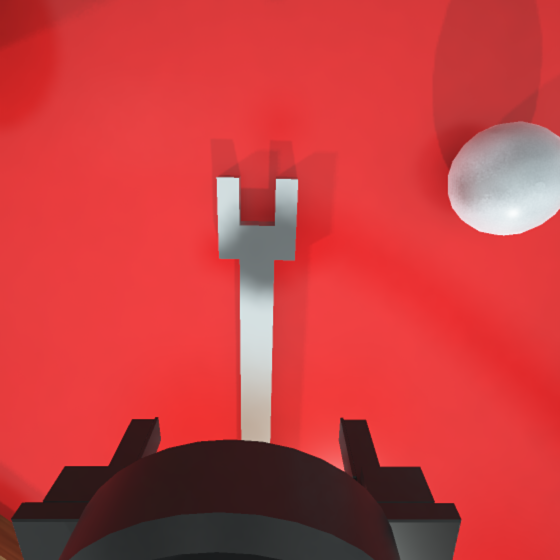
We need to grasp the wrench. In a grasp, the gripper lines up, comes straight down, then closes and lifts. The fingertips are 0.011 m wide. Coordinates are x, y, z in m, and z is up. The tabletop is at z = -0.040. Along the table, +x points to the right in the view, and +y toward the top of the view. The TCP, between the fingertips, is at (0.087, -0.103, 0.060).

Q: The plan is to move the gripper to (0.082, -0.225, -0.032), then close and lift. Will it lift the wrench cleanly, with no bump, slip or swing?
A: No
